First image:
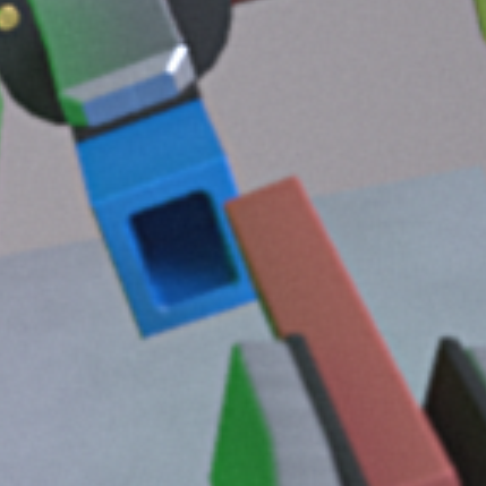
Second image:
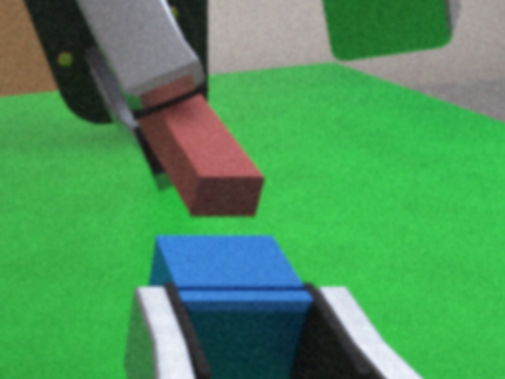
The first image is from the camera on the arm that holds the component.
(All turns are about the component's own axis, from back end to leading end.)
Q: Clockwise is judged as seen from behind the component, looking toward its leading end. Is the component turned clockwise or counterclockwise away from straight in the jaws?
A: counterclockwise

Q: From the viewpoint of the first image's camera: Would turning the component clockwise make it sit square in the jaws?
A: yes
